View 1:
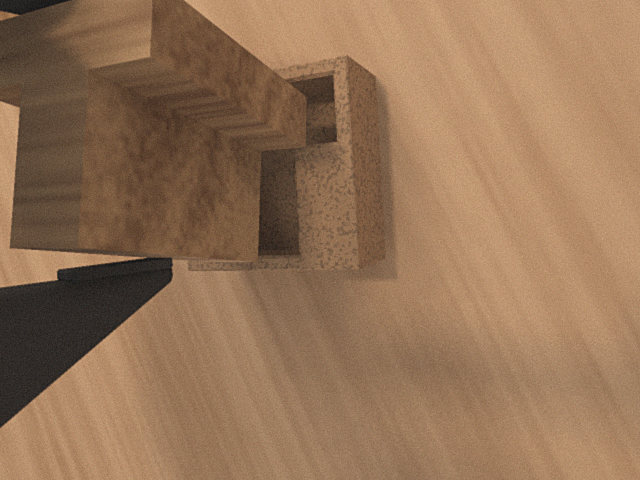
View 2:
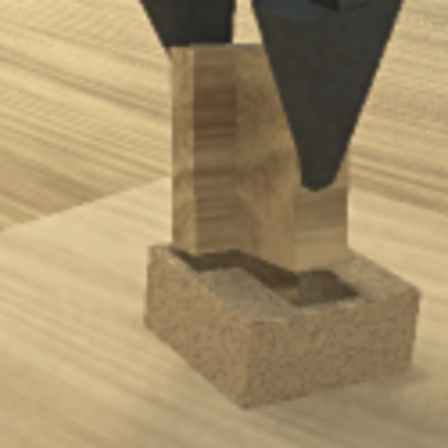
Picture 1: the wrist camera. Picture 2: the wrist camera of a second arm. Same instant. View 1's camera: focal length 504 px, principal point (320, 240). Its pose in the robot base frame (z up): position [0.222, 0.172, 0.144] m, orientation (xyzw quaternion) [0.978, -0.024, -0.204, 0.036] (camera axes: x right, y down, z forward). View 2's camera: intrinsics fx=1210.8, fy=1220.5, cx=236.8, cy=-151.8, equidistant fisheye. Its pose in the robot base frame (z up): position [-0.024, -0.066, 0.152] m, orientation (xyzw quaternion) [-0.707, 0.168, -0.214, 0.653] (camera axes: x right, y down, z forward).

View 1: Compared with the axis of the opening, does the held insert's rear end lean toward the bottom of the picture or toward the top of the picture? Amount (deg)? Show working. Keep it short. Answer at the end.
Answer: Leading end at (233, 183)
50 mm back along its center line: (69, 129)
If it were straight, that would be at (72, 177)
The difference has a component of 47.6 px toward the top of the picture
At about 5.92 px/mm, that's 47.6 / 5.92 = 8.0 mm
Its rear end leans asin(8.0 / 50) = 9° that way, so its leading end points toward the bottom of the picture
Answer: 9° up
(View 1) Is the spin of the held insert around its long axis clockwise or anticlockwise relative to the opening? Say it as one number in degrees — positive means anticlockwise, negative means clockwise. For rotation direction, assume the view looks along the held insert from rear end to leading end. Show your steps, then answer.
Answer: Across its leading end, its midline runs from (231, 262) to (236, 107)
Matched to the opening, that would run from (232, 262) to (235, 107)
So it's rolled about 1° clockwise
Answer: -1
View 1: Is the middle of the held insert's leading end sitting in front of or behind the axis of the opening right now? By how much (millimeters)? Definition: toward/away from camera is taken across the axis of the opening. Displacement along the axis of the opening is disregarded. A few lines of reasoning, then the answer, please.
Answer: View 1: leading end at (233, 183), opening at (259, 172)
View 2: leading end at (278, 251), opening at (283, 268)
Let g be the gap along the axis, d the offset away from view 1's camera, and s the offset downward in view 1
s ≈ 3.3 mm
In view 1 it looks 6.5 mm out along the axis: 0.5 g + 0.86 d - 0.02 s = 6.5
In view 2 it looks 4.3 mm out along the axis: 0.92 g - 0.18 d - 0.34 s = 4.3
Solving: g = 6.6 mm, d = 3.8 mm
Answer: 3.8 mm behind
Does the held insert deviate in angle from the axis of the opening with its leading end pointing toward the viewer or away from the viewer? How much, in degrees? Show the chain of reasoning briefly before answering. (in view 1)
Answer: If it were straight, the held insert would be seen about 33° from end-on
It's seen about 35° from end-on
Its rear end leans 35 - 33 = 2° away from the viewer, so its leading end points toward the viewer
Answer: 2° toward
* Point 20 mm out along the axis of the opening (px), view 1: (216, 169)
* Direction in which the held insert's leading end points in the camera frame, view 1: [0.41, 0.08, 0.91]
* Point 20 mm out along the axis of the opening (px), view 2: (290, 198)
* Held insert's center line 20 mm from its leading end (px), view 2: (277, 177)
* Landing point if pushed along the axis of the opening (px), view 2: (275, 274)
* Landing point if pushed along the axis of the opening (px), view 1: (247, 184)
